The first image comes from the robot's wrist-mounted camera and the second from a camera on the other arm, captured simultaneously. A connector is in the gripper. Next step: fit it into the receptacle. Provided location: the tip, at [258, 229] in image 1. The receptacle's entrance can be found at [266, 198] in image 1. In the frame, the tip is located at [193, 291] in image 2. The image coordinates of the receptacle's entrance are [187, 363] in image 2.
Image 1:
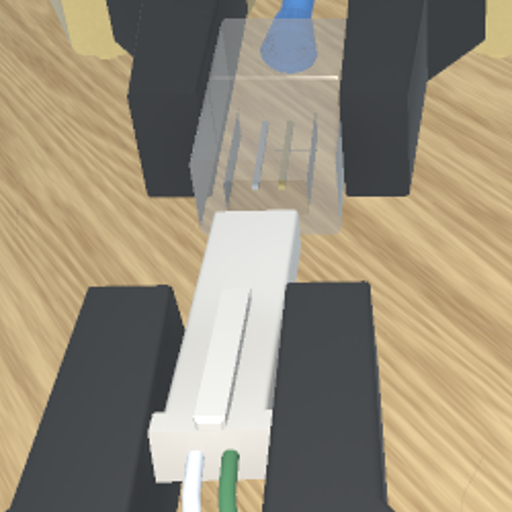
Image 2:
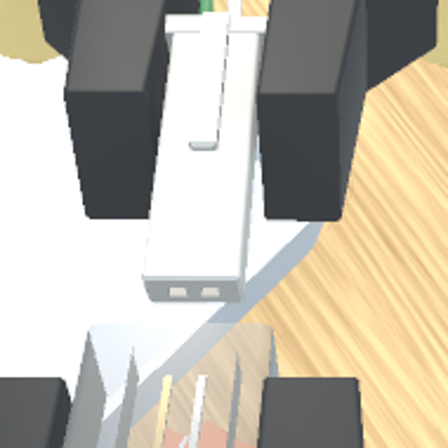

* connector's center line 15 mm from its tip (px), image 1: [237, 333]
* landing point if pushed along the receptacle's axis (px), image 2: [184, 350]
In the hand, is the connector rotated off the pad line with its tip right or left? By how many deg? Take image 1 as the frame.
0.4° left
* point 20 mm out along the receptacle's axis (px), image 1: [242, 355]
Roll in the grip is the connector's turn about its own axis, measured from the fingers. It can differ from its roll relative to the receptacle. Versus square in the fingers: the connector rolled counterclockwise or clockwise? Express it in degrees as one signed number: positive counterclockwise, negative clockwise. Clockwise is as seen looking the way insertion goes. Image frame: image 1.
0.0
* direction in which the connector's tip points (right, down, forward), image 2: [0.00, 0.79, -0.61]
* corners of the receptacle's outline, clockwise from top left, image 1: [222, 180], [306, 180], [309, 214], [227, 215]
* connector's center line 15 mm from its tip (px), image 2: [208, 149]
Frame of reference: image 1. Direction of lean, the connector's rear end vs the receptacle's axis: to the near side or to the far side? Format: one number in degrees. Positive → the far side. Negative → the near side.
-10.5
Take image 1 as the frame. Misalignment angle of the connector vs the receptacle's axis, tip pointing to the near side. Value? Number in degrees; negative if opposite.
-10.5
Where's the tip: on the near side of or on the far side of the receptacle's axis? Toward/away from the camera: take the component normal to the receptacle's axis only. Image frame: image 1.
near side
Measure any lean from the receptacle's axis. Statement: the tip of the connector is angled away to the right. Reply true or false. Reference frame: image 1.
true
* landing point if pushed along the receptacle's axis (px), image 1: [265, 185]
